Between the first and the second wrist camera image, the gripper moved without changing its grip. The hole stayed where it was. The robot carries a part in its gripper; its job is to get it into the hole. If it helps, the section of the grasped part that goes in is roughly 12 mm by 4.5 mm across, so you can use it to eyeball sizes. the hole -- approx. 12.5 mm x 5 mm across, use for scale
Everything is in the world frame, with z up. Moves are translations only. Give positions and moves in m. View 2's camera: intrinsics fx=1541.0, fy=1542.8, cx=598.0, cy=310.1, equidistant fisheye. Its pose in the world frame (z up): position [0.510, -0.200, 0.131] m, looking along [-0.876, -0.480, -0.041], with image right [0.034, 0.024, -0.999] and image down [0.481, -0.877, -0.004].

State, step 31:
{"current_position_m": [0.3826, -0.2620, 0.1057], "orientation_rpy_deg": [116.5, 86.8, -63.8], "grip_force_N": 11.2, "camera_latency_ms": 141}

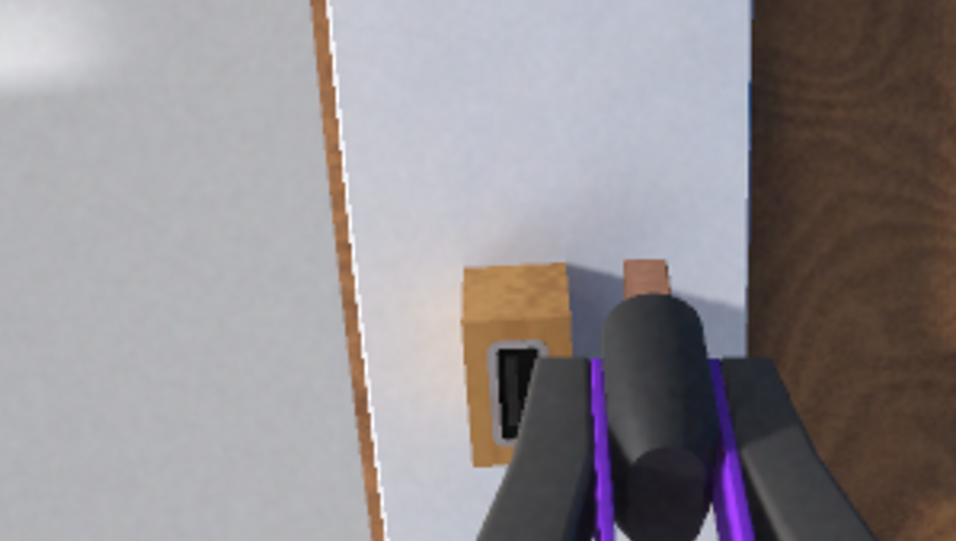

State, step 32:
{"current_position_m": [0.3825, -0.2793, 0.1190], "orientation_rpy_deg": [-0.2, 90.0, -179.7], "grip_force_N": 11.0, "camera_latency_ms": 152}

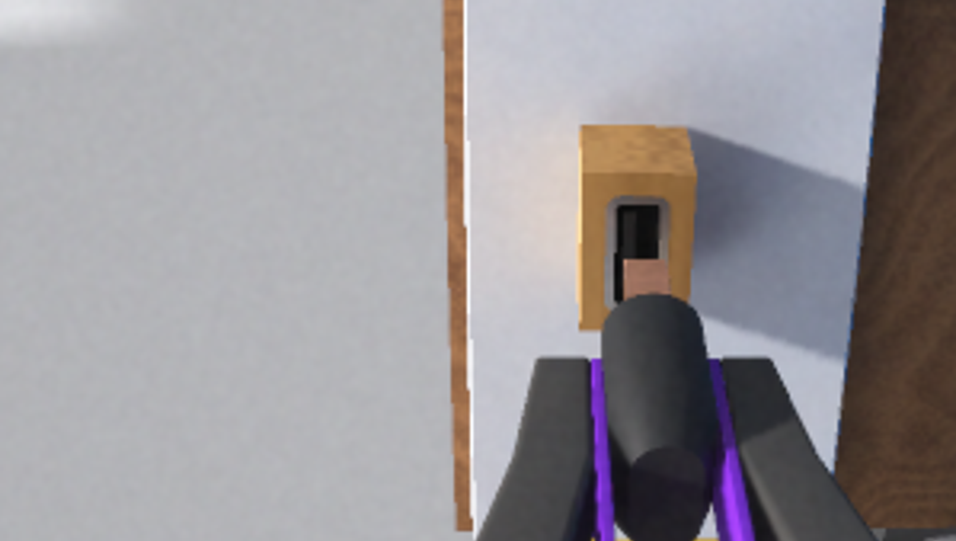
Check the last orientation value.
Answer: [-0.2, 90.0, -179.7]

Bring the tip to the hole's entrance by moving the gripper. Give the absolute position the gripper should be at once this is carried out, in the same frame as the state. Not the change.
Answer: [0.3699, -0.2793, 0.1190]
